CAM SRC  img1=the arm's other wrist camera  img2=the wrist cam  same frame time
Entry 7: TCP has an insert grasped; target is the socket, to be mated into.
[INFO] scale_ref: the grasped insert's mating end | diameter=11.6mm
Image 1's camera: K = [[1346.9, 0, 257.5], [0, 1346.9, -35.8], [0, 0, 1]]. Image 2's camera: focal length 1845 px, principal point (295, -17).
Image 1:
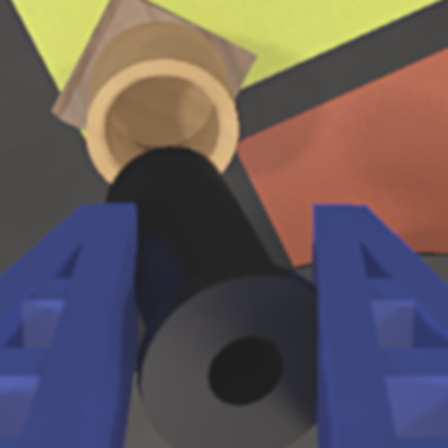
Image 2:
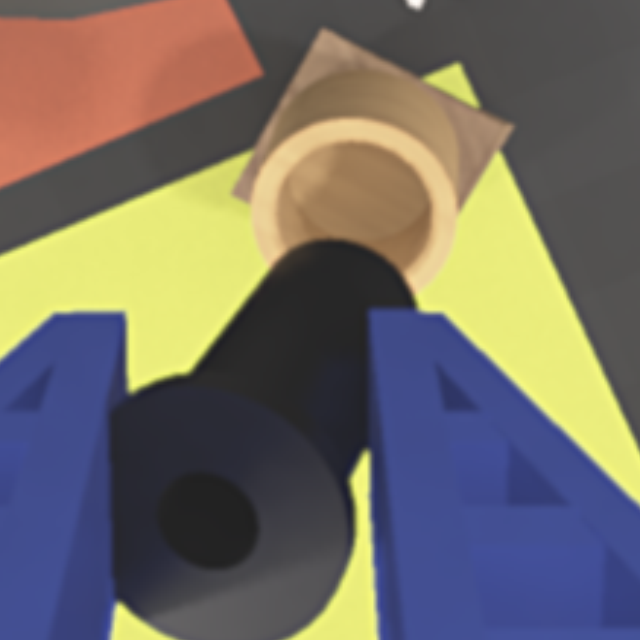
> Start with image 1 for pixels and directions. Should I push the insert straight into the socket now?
Not yet. Tilt the insert's tail end 10° left, pivoting on its tip. Then slide it straight in.
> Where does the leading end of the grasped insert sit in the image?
(166, 203)
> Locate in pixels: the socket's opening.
(162, 131)
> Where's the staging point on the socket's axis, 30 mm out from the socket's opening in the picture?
(172, 267)
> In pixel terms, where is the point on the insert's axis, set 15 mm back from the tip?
(203, 282)
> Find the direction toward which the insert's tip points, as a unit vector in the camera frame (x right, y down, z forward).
[-0.27, -0.28, 0.92]
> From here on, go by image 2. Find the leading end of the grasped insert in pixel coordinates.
(338, 318)
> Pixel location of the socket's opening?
(353, 217)
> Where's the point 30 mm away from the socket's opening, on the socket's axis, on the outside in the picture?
(321, 395)
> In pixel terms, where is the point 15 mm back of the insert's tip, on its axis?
(276, 414)
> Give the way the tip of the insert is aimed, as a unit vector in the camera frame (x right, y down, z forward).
[0.27, -0.22, 0.94]
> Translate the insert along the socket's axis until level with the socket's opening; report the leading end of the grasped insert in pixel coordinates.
(355, 220)
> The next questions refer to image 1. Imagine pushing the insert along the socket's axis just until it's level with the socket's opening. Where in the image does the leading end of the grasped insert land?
(161, 128)
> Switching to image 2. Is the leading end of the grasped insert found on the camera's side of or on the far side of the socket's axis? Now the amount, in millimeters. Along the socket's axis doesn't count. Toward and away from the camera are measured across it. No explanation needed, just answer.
0 mm
